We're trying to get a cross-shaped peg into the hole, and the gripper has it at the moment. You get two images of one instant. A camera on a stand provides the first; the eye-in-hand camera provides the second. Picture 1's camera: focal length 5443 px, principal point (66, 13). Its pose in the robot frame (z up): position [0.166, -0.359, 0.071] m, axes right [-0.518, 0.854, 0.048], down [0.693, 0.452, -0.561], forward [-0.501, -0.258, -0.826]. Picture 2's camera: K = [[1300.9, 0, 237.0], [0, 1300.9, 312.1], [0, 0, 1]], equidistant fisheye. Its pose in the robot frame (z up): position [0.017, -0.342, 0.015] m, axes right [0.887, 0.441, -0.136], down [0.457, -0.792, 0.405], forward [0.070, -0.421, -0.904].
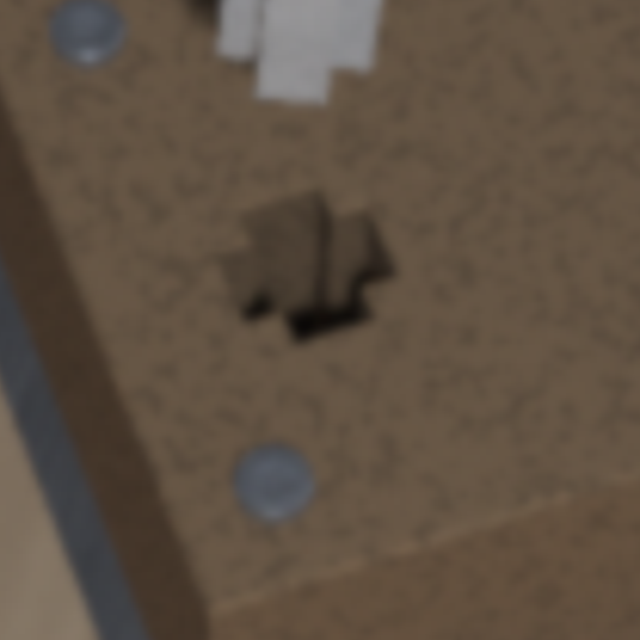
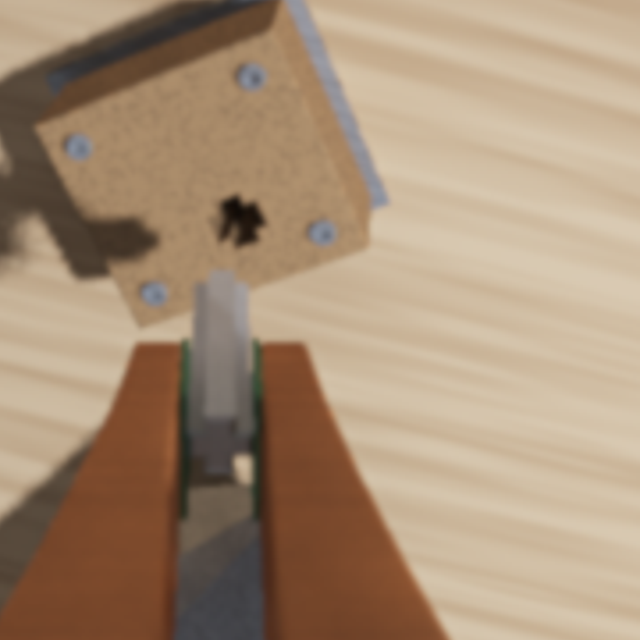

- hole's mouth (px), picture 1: (306, 262)
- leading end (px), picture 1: (296, 36)
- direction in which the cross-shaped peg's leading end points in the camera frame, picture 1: [-0.01, 0.44, 0.90]
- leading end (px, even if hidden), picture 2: (221, 293)
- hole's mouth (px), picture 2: (236, 222)
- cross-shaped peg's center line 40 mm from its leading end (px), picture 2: (220, 440)
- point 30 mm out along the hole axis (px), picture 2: (212, 312)
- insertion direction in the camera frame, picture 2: [0.11, -0.47, 0.88]
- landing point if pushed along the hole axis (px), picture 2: (238, 227)
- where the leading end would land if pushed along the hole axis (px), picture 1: (290, 266)

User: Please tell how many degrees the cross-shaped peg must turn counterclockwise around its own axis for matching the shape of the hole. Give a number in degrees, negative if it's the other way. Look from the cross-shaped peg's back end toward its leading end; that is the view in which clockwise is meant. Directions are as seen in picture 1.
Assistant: 24.8

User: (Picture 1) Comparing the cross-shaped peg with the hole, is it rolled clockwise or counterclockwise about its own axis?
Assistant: clockwise

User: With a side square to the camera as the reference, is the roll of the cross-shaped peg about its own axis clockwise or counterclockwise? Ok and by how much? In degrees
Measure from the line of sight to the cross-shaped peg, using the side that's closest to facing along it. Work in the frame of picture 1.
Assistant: counterclockwise, 1.3 degrees

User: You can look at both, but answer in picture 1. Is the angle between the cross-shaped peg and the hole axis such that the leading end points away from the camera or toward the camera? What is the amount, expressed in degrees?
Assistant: away, 6.7 degrees

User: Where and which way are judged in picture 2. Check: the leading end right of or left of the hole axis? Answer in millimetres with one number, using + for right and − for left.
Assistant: 0.5
